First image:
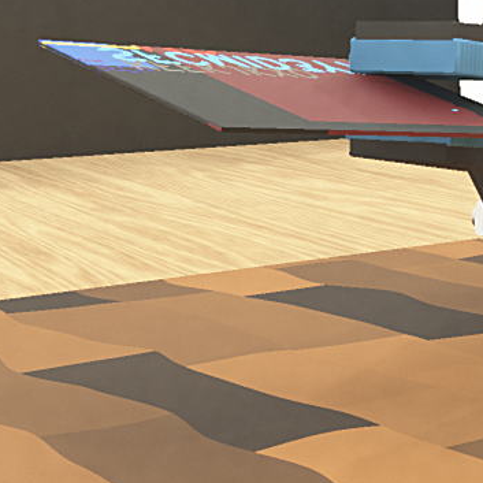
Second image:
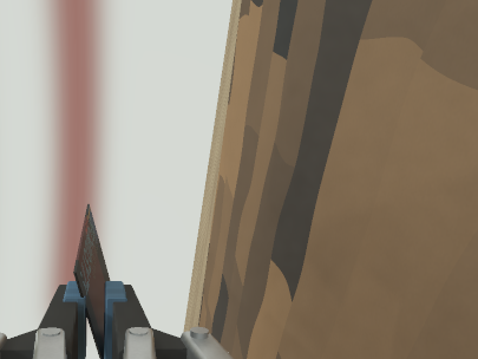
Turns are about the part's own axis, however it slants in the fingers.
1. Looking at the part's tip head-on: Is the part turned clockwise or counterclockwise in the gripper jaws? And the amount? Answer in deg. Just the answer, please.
clockwise, 15.1 degrees
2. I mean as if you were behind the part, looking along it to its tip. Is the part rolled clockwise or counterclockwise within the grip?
counterclockwise
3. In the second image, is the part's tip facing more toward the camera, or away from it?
away
